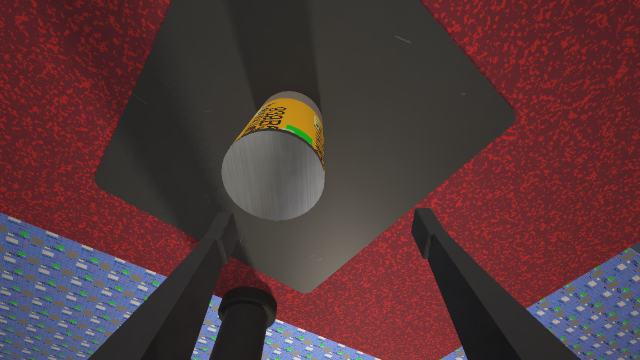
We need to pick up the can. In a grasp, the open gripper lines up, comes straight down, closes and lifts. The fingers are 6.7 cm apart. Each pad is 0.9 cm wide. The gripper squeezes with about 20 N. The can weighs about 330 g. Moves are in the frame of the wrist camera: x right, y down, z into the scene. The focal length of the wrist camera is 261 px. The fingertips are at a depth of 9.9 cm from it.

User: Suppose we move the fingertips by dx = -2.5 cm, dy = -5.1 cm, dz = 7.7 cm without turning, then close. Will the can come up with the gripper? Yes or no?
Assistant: No

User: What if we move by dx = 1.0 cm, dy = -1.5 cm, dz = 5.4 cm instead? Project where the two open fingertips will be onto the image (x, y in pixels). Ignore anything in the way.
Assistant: (283, 182) and (397, 180)

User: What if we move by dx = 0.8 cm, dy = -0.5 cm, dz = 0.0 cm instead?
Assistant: (256, 212) and (432, 208)

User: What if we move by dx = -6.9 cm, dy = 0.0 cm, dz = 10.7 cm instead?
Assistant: (192, 201) and (276, 199)

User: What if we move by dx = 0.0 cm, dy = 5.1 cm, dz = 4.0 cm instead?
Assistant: (260, 307) and (385, 305)
